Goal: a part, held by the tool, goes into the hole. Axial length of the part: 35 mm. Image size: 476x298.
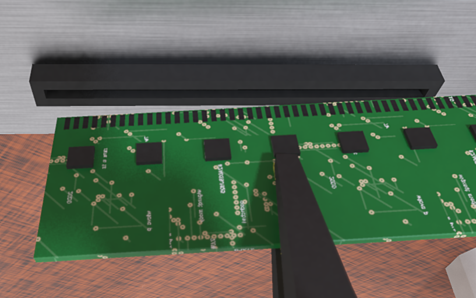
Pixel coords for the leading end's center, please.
x=278, y=107

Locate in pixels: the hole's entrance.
x=241, y=93

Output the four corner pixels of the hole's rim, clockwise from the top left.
x=48, y=89, x=425, y=88, x=420, y=97, x=50, y=98

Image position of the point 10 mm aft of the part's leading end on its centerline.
x=286, y=140

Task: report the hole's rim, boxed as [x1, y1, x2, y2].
[48, 88, 425, 98]

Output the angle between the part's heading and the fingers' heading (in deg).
6.7

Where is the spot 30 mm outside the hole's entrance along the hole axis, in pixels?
x=255, y=191

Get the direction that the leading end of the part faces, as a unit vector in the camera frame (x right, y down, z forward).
[-0.05, -0.77, 0.63]

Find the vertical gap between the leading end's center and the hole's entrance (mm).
15.4

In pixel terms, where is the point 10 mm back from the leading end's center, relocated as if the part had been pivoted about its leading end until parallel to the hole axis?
x=285, y=142

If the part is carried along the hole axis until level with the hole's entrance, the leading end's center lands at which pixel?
x=269, y=59

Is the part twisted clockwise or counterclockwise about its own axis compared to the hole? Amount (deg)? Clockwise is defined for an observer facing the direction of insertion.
4.2 degrees counterclockwise

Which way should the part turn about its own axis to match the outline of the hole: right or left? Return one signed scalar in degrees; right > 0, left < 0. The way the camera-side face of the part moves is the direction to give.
+4.2

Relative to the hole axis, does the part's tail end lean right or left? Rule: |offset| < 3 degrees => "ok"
ok

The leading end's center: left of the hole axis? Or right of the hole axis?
right

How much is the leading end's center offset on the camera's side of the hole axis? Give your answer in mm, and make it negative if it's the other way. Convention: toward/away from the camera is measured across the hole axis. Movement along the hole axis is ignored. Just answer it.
+9.9

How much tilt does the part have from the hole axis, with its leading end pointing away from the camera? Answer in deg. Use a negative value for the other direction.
+3.7

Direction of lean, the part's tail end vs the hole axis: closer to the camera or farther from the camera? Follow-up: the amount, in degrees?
3.7 degrees closer
